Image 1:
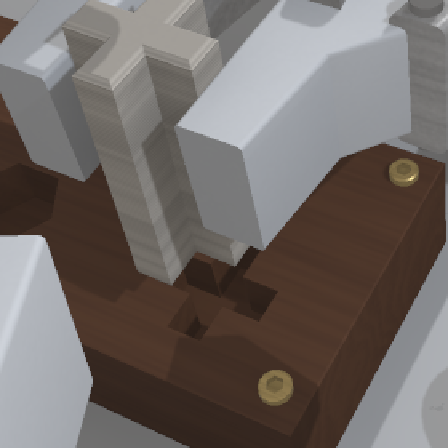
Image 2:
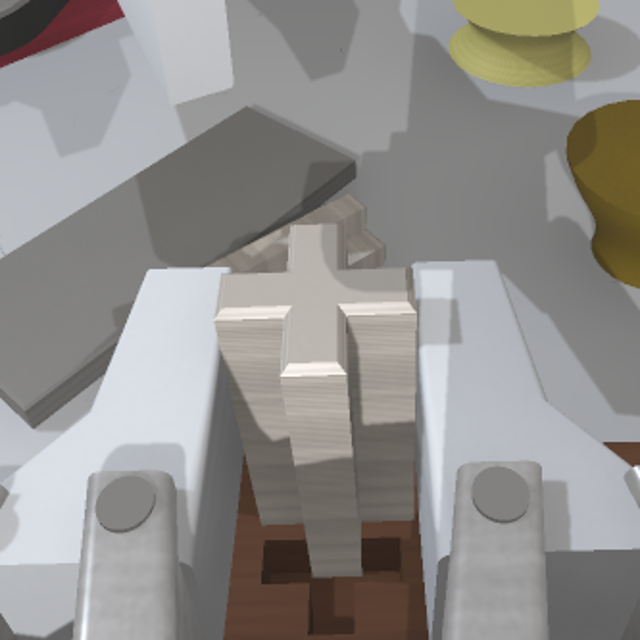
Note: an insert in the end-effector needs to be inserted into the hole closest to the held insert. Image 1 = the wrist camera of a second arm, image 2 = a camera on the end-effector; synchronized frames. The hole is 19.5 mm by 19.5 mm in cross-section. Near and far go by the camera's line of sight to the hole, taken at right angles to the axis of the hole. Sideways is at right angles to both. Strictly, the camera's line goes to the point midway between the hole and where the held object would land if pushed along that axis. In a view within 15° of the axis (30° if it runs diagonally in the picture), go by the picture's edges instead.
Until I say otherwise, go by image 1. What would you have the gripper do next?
Shift the insert 1 mm right and 1 mm to the near side. Then push it straight in.
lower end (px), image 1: (191, 233)
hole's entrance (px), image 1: (216, 285)
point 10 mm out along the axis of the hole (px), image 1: (205, 249)
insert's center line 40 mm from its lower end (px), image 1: (140, 38)
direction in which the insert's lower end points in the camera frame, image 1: [0.01, 0.69, 0.72]
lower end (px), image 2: (337, 503)
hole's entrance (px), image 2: (332, 560)
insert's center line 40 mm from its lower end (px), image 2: (316, 298)
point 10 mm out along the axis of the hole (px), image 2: (328, 524)
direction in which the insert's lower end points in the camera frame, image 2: [0.04, 0.76, 0.64]
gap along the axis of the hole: 14 mm
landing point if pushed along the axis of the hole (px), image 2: (341, 556)
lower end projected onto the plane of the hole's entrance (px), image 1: (207, 285)
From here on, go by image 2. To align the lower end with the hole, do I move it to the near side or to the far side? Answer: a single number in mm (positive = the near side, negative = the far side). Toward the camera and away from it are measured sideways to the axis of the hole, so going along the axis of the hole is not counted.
0
